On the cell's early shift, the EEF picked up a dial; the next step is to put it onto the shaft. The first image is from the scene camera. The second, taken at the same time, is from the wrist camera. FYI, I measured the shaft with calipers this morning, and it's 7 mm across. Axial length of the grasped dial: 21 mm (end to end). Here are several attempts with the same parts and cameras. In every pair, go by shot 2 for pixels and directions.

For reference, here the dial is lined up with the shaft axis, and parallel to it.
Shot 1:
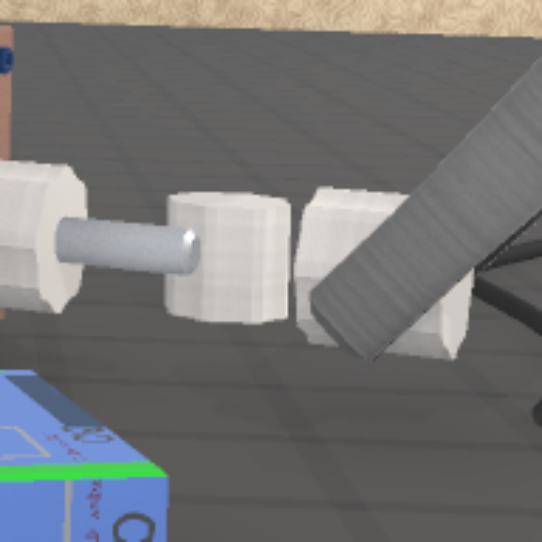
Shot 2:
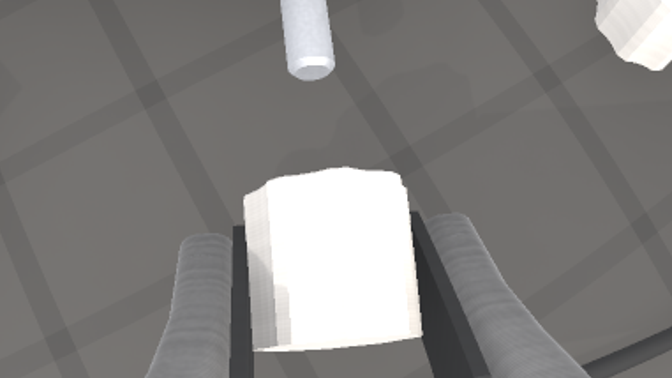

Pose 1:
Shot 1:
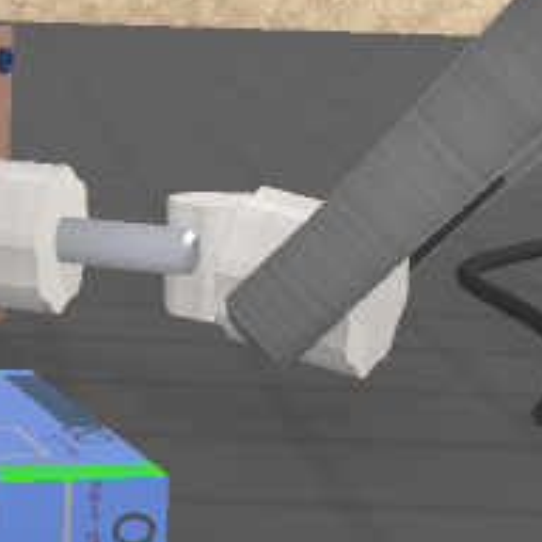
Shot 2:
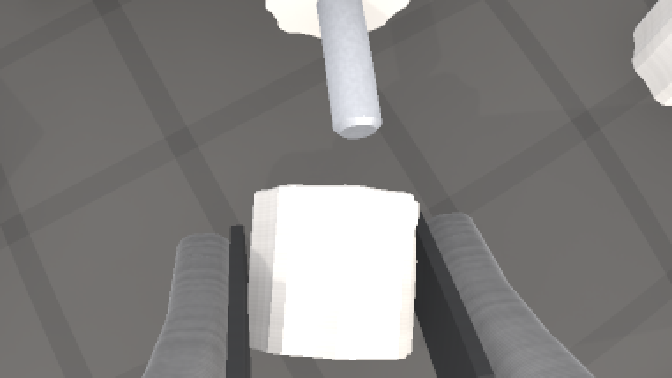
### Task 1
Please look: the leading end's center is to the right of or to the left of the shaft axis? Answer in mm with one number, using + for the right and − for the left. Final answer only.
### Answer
-3.9

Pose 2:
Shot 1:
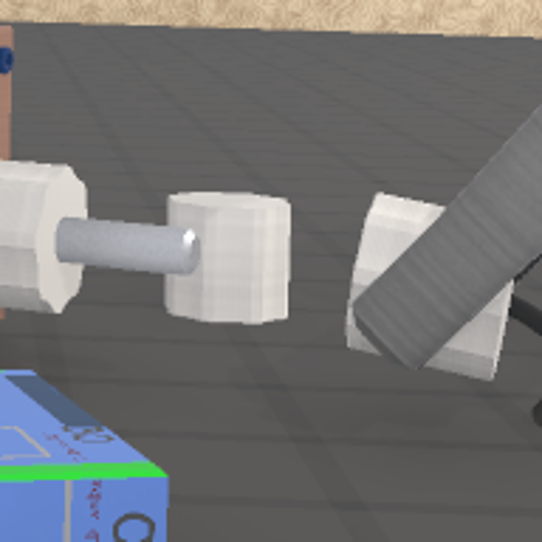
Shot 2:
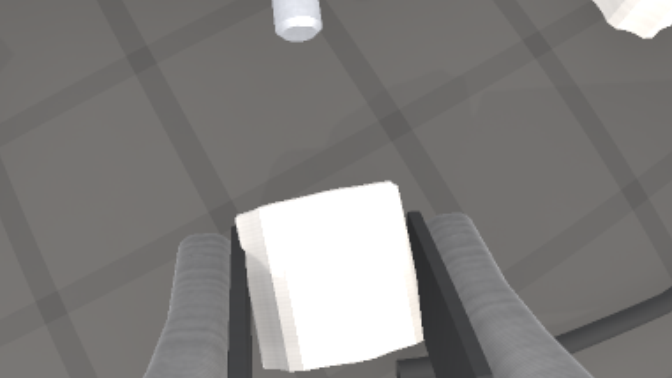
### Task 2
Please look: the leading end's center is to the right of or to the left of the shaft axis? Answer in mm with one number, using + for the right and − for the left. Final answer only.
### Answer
0.0
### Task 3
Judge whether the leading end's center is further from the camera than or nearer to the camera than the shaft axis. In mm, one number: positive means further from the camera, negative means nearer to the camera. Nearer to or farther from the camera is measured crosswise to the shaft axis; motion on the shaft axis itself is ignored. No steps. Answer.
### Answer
0.0
